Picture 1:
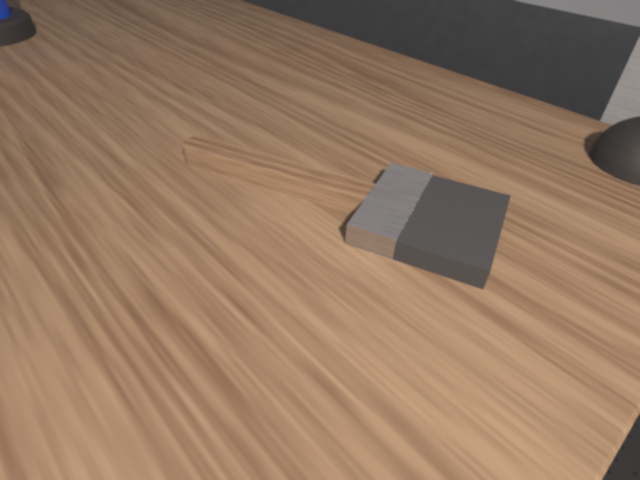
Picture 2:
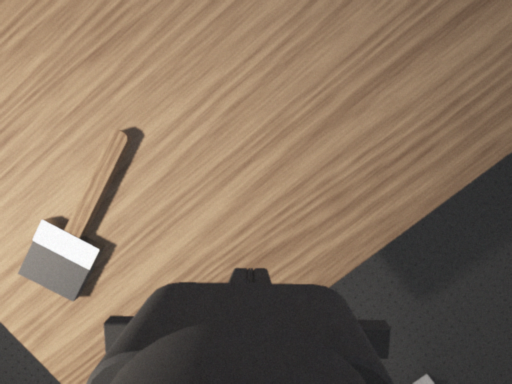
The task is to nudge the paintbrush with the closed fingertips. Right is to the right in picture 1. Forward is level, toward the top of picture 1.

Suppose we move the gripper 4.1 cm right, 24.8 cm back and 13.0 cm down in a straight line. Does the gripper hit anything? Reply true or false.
false
